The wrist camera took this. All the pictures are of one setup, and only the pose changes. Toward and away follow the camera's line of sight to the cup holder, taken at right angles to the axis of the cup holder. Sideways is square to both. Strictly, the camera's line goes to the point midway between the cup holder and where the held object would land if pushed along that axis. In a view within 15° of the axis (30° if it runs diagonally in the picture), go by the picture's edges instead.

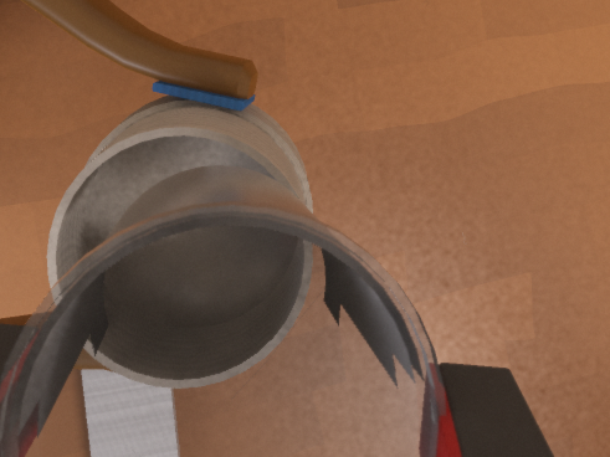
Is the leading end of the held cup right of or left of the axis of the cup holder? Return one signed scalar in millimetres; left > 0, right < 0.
-7.1

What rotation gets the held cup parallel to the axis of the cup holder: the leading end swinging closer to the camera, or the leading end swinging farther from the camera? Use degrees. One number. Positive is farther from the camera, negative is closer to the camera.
-7

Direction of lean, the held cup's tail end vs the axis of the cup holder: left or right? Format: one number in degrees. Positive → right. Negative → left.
+4

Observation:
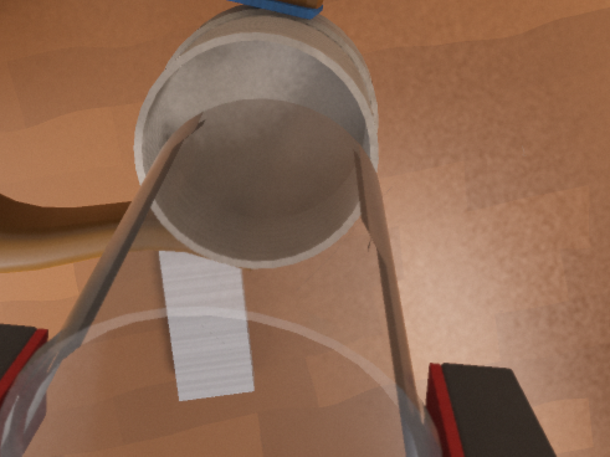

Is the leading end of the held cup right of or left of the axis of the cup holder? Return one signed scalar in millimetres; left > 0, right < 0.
-3.9

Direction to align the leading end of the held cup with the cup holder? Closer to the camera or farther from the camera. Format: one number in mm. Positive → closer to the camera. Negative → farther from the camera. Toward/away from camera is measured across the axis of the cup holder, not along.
+0.6

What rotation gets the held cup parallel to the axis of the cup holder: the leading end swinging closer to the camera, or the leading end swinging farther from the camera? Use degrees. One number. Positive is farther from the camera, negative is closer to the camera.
+10

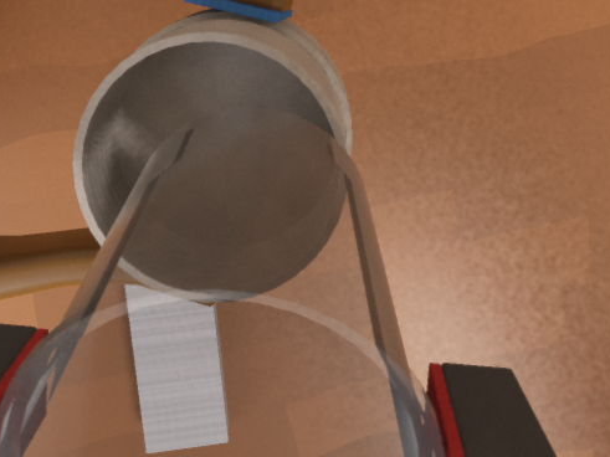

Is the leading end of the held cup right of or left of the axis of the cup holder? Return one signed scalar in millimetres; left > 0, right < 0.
-9.6

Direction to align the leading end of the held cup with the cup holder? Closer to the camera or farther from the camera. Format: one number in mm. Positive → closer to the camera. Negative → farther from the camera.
+3.0

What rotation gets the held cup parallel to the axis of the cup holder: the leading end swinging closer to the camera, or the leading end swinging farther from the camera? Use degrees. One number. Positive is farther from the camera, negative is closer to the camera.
+9

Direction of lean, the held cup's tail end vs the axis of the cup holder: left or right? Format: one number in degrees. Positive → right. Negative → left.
+5

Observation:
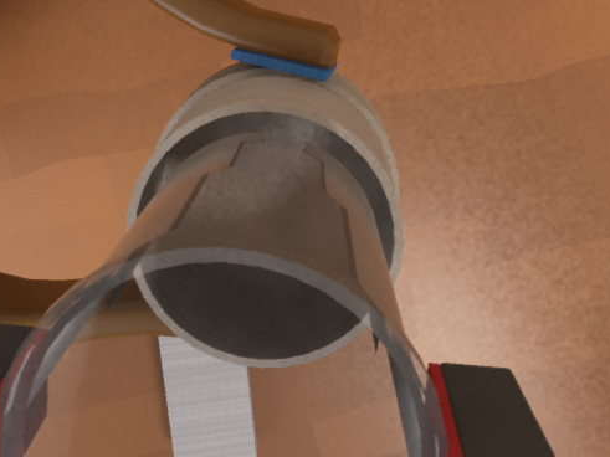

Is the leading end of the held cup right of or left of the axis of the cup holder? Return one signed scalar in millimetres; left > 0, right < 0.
0.0

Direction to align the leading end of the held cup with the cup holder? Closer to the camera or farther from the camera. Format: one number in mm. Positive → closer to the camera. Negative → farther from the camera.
0.0

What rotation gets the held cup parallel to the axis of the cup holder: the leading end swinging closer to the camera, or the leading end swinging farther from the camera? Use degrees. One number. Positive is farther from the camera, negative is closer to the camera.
0

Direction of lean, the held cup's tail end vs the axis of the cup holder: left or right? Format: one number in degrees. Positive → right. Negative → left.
0

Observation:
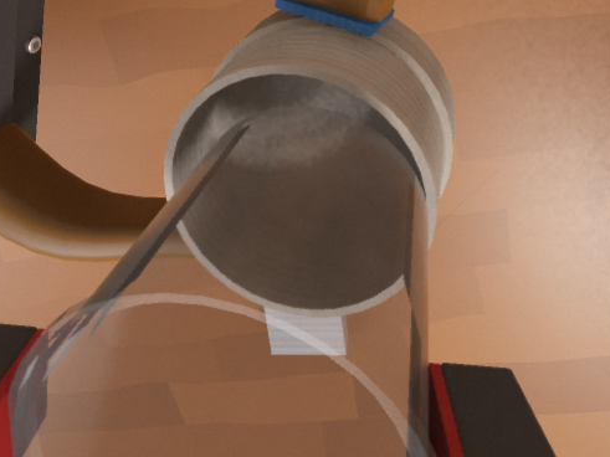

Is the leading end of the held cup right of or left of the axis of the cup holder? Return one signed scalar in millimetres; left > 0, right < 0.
-3.6

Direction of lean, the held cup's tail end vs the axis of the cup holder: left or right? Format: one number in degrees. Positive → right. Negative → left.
+2

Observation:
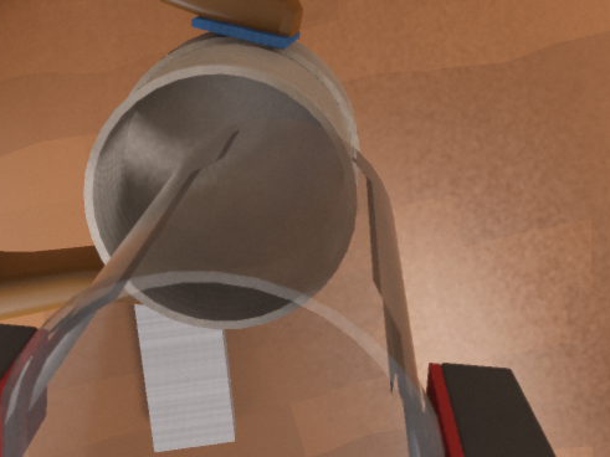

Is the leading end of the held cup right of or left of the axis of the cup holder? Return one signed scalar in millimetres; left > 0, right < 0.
-11.0

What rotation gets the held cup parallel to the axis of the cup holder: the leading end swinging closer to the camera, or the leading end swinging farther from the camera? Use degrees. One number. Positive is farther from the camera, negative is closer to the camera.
+6

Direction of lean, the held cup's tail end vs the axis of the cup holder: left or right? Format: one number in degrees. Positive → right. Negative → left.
-2

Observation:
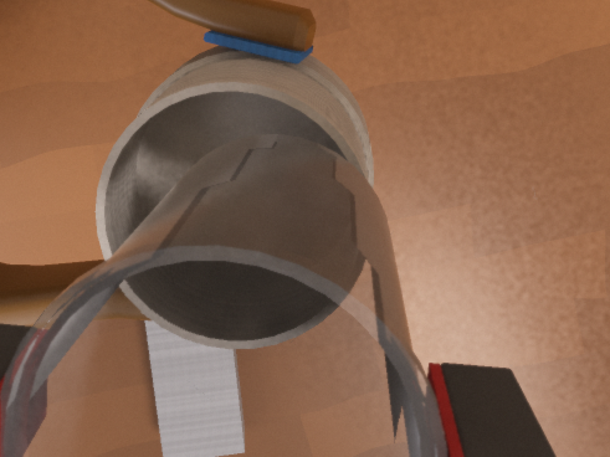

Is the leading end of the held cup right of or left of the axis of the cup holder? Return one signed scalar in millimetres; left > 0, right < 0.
-8.3

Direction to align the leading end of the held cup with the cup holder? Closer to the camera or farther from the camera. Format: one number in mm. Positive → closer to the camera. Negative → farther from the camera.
+1.7

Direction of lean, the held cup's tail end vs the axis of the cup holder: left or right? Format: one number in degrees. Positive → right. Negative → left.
-2

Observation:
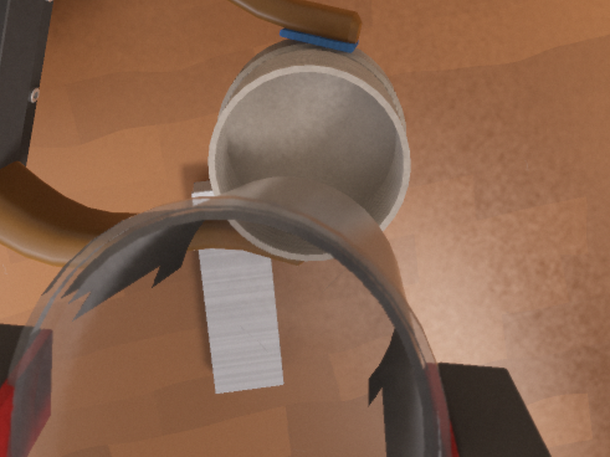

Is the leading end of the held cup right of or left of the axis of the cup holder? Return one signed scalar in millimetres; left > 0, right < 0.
+2.0

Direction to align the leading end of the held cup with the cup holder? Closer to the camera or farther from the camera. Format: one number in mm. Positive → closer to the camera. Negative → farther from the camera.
+5.9

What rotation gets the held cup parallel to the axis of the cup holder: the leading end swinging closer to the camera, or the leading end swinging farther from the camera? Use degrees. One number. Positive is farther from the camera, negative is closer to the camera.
-13

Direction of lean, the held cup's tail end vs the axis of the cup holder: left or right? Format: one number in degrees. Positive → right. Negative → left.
-6
